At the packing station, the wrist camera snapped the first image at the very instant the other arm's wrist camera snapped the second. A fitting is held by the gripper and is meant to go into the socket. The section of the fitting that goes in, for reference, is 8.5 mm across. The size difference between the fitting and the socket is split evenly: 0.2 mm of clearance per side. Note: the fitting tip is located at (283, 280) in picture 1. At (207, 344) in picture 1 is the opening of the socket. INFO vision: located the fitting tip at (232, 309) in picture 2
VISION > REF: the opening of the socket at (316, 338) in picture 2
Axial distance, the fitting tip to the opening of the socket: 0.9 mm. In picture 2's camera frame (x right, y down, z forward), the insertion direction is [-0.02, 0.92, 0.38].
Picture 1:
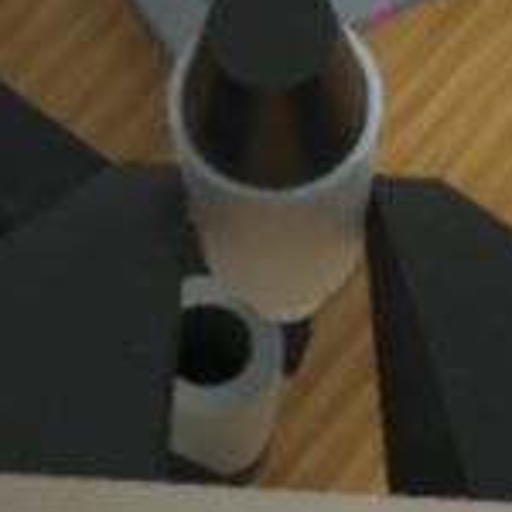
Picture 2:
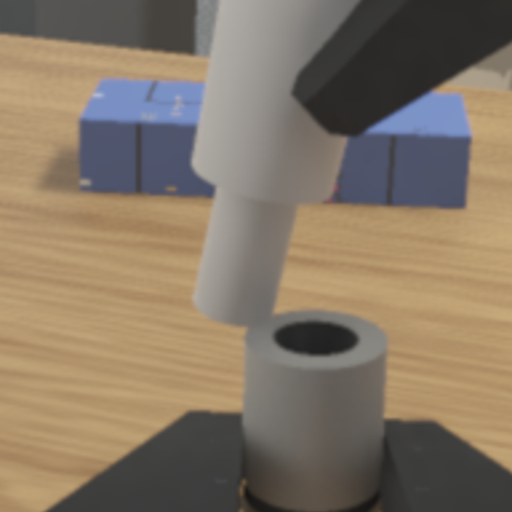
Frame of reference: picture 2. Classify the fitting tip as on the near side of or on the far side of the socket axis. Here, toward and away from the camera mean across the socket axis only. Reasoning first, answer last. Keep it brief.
Picture 2: tip at (232, 309), socket at (316, 338)
Picture 1: tip at (283, 280), socket at (207, 344)
Let g be the gap along the axis, d the offset away from picture 2's camera, and s the offset to the right in picture 2
s ≈ -8.6 mm
In picture 2 it looks 2.7 mm out along the axis: 0.91 g + 0.41 d + 0.01 s = 2.7
In picture 1 it looks 7.0 mm across the axis (right is positive): 0.96 d - 0.29 s = 7.0
Solving: g = 0.9 mm, d = 4.7 mm
=> Far side
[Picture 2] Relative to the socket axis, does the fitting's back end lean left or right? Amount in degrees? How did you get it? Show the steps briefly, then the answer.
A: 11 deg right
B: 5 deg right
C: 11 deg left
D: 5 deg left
Tip at (232, 309)
30 mm back along its center line: (295, 29)
If it were straight, that would be at (235, 21)
The difference has a component of 59.9 px right
At about 10.38 px/mm, that's 59.9 / 10.38 = 5.8 mm
Its back end leans asin(5.8 / 30) = 11° that way, so its tip points left
=> A
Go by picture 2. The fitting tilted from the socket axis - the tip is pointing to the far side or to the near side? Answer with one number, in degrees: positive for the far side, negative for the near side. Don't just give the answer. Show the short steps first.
If it were straight, the fitting would be seen about 67° from end-on
It's seen about 67° from end-on
Its back end leans 67 - 67 = 0°
=> 0
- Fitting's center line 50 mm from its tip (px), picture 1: (273, 84)
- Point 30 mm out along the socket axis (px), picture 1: (216, 189)
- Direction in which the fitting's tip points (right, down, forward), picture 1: [0.05, 0.39, 0.92]
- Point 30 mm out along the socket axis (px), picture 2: (325, 44)
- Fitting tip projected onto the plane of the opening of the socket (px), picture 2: (232, 317)
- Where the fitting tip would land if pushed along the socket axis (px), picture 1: (283, 284)
